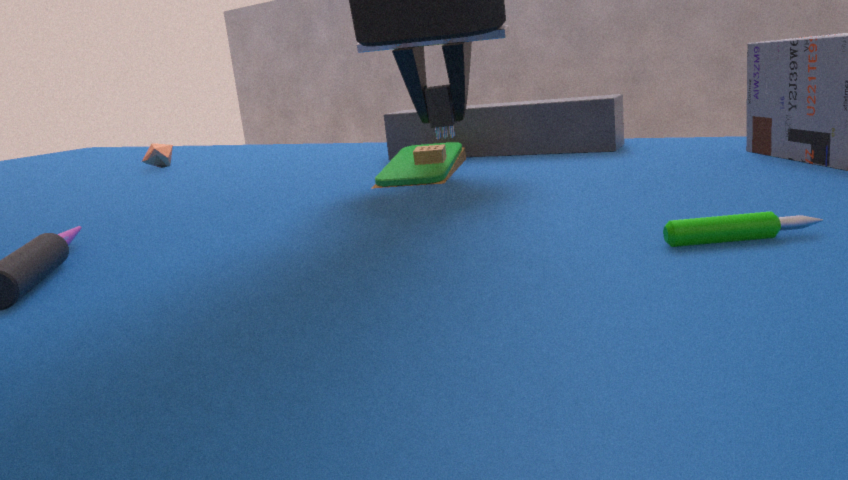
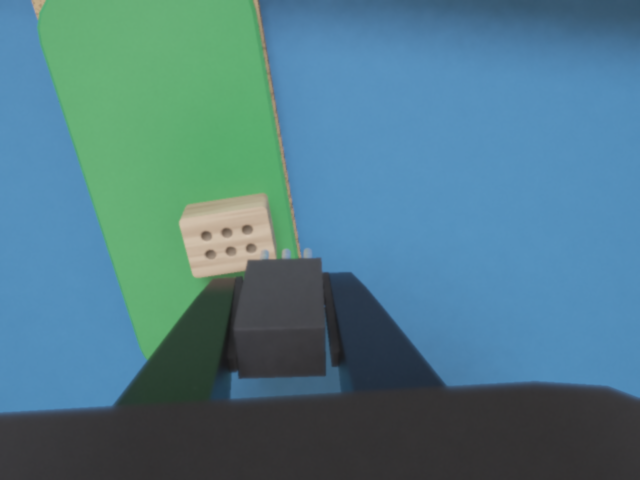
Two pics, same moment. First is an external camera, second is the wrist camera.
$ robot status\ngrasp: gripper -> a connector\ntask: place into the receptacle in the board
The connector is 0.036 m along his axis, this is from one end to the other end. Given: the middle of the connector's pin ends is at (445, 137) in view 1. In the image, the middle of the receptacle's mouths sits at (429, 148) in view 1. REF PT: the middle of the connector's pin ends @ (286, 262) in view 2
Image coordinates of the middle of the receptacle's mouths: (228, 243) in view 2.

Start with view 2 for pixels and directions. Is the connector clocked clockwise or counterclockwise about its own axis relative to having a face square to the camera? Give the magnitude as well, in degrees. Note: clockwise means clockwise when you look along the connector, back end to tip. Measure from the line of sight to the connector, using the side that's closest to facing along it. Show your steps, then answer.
Across its tip, its midline runs from (262, 262) to (311, 261)
Square to the camera, that would run from (262, 260) to (311, 263)
So it's rolled about 6° counterclockwise
Answer: 6 degrees counterclockwise

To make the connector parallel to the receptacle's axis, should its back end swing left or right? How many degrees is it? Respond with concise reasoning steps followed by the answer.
Tip at (286, 262)
30 mm back along its center line: (282, 334)
If it were straight, that would be at (288, 332)
The difference has a component of 6.2 px left
At about 5.26 px/mm, that's 6.2 / 5.26 = 1.2 mm
Its back end leans asin(1.2 / 30) = 2° that way, so its tip points right
Answer: 2 degrees right

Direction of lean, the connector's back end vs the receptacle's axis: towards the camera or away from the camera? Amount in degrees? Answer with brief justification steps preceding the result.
Tip at (286, 262)
30 mm back along its center line: (282, 334)
If it were straight, that would be at (288, 332)
The difference has a component of 3.0 px away from the camera
At about 4.46 px/mm, that's 3.0 / 4.46 = 0.7 mm
Its back end leans asin(0.7 / 30) = 1° that way, so its tip points towards the camera
Answer: 1 degree away

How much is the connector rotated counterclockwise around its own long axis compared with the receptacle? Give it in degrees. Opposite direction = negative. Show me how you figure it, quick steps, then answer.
Across its tip, its midline runs from (262, 262) to (311, 261)
Matched to the receptacle, that would run from (263, 265) to (310, 258)
So it's rolled about 7° clockwise
Answer: -7

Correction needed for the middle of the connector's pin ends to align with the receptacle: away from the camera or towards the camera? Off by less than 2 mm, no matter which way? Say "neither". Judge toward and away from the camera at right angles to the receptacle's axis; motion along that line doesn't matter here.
neither
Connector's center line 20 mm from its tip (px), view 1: (441, 109)
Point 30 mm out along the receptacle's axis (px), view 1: (424, 106)
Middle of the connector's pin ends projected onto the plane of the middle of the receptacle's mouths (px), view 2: (286, 248)
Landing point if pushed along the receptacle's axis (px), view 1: (447, 147)
